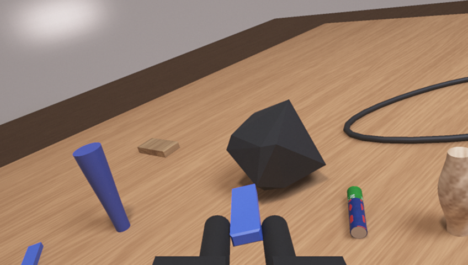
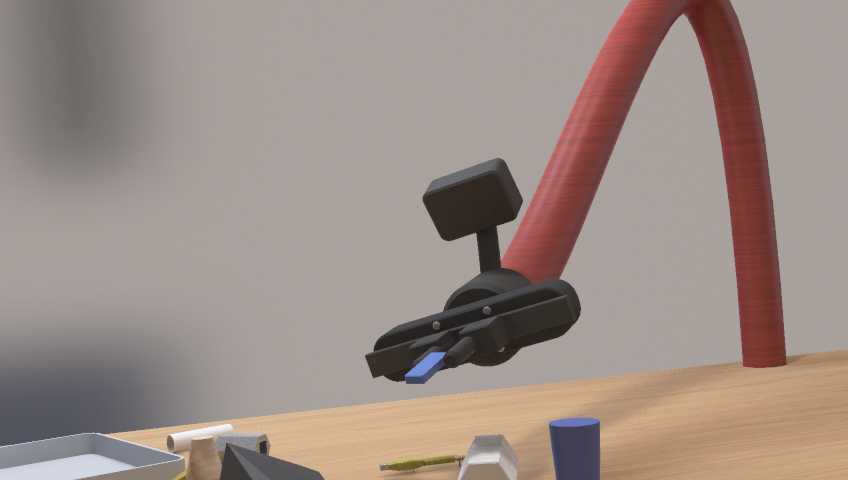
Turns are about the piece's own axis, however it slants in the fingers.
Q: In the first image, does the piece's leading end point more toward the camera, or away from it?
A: away
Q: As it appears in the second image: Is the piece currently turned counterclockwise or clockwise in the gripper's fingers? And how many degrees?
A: 14 deg clockwise
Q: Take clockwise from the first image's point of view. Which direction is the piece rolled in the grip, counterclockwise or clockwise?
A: counterclockwise
